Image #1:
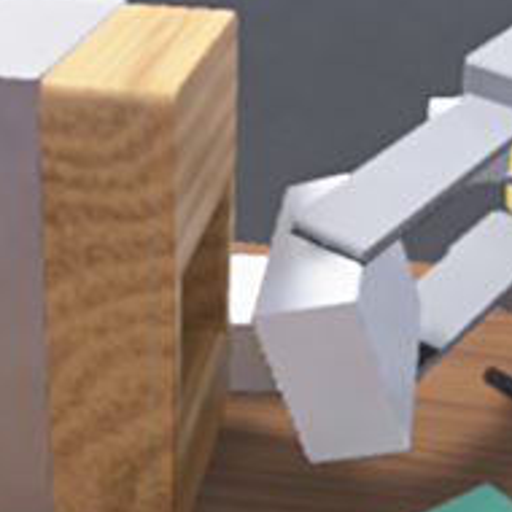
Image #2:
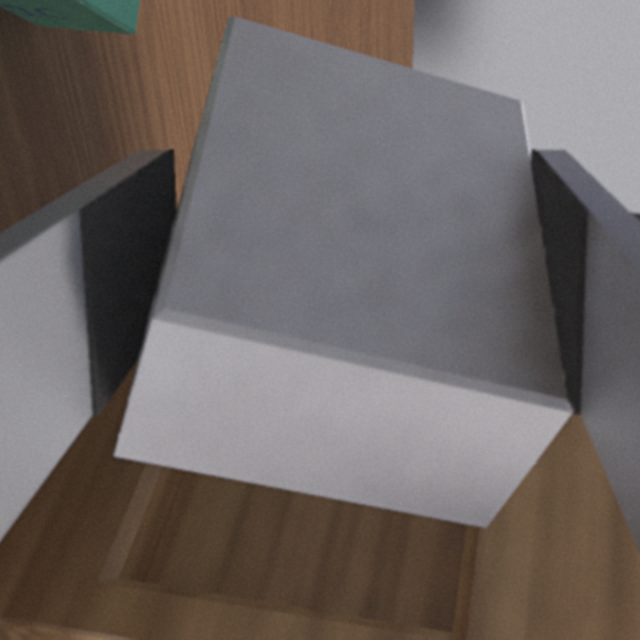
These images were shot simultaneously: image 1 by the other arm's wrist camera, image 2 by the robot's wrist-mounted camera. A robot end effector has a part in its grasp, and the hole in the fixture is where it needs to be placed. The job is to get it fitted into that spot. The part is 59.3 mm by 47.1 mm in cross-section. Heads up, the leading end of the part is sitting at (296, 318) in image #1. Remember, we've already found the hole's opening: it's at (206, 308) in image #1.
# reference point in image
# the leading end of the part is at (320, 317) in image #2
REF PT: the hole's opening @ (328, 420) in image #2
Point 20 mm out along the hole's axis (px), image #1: (279, 316)
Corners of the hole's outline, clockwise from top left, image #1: (229, 185), (226, 332), (181, 448), (182, 279)
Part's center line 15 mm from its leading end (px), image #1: (349, 309)
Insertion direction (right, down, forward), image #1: [-0.99, -0.08, 0.15]
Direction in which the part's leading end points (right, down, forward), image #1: [-0.93, 0.22, 0.30]
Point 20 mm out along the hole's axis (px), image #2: (322, 338)
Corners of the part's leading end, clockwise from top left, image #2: (196, 153), (457, 221), (476, 523), (122, 455)
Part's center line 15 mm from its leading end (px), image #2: (351, 246)
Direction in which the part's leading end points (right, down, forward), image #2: [-0.33, 0.72, 0.61]
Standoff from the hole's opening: 24.7 mm
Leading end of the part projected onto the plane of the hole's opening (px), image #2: (328, 420)
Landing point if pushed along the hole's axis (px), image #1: (206, 308)
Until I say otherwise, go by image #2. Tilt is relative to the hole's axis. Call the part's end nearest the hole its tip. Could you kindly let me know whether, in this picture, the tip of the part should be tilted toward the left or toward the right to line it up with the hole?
The tip should be tilted toward the right.
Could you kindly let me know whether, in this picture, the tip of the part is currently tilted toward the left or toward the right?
The tip is tilted toward the left.
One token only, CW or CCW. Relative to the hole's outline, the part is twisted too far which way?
CCW
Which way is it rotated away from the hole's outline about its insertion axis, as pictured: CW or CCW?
CCW
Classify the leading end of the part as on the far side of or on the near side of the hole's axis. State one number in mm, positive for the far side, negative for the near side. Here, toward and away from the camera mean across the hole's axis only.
0.1
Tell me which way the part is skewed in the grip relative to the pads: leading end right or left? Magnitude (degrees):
19° left
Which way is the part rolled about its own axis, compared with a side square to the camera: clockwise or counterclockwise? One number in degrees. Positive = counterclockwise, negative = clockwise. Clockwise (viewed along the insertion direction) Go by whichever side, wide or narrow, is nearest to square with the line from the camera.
14
